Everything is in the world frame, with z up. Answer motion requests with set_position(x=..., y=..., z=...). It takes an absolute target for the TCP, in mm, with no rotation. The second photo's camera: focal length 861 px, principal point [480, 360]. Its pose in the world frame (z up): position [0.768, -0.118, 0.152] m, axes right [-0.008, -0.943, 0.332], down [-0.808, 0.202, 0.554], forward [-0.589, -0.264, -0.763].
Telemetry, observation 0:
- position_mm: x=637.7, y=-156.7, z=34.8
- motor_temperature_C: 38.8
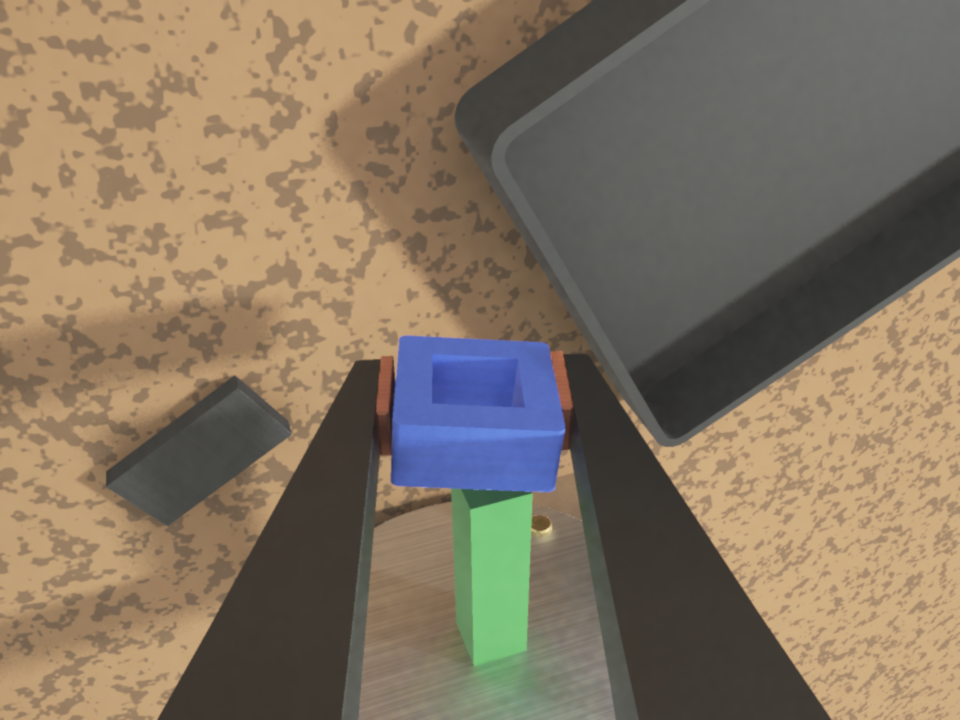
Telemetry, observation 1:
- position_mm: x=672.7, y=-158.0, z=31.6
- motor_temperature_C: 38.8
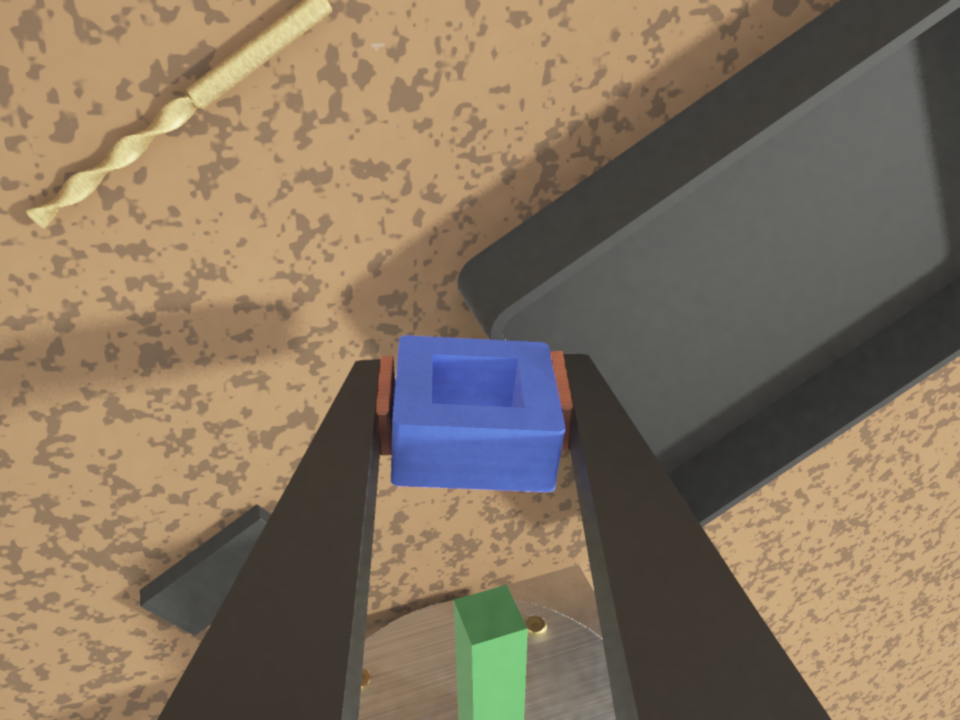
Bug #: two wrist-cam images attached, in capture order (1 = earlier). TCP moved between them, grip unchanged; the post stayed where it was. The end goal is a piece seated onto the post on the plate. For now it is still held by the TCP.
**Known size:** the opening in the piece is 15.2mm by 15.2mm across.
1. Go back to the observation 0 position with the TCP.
set_position(x=637.7, y=-156.7, z=34.8)
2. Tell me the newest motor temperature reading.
38.8 C
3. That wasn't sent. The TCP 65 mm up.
set_position(x=672.7, y=-158.0, z=96.6)
